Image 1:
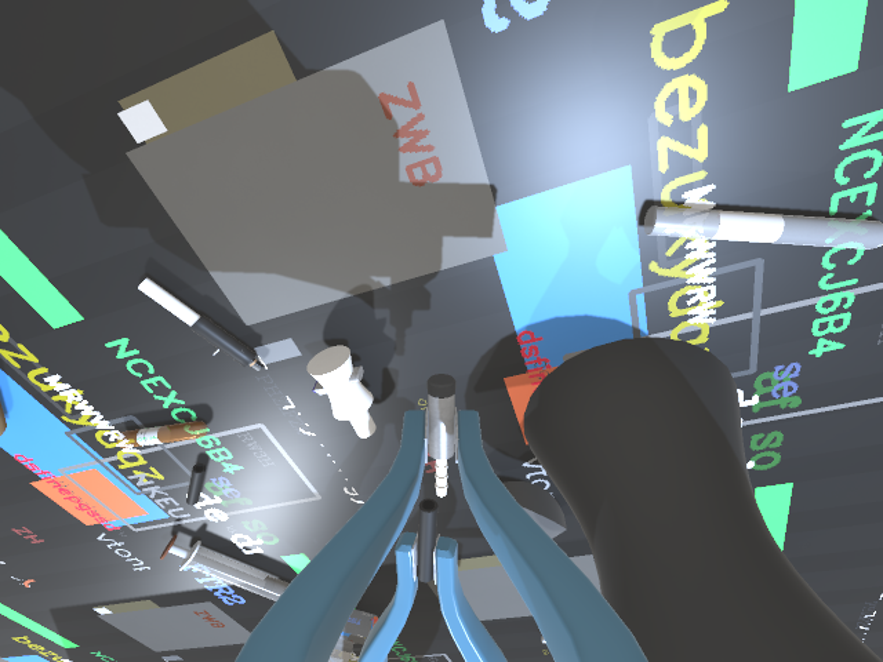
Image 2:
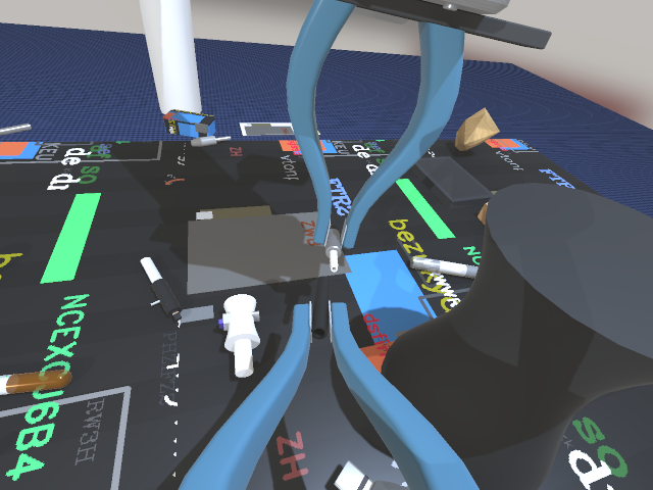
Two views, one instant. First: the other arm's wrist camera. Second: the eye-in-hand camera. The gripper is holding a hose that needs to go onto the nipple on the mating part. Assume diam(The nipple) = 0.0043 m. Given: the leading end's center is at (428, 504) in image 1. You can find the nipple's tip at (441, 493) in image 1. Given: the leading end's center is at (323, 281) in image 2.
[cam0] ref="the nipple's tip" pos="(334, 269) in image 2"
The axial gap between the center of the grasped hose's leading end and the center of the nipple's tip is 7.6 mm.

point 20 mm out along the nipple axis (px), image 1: (441, 539)
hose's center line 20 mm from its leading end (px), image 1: (426, 546)
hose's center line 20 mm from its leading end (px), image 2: (321, 308)
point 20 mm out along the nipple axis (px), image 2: (335, 292)
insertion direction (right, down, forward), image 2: [0.00, -0.47, 0.88]
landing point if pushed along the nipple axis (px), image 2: (323, 272)
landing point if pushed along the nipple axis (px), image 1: (428, 487)
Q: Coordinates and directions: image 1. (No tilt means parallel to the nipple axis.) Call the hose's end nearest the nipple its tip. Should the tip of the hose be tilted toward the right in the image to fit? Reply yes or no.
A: no
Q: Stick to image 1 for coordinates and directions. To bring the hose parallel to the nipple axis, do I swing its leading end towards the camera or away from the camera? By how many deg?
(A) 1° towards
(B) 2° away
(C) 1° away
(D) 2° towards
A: B
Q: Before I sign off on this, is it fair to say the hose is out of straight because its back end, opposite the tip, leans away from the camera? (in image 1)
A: Yes
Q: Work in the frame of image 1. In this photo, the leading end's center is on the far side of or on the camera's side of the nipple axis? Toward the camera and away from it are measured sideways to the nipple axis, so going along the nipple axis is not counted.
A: far side
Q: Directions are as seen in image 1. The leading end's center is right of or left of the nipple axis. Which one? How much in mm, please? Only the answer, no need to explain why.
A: 4.6 mm left
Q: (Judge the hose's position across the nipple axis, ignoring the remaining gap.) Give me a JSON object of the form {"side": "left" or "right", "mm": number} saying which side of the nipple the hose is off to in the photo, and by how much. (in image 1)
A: {"side": "left", "mm": 4.6}
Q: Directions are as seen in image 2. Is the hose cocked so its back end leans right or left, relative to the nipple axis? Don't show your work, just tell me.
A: left
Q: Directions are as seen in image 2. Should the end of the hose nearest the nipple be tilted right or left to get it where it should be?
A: left
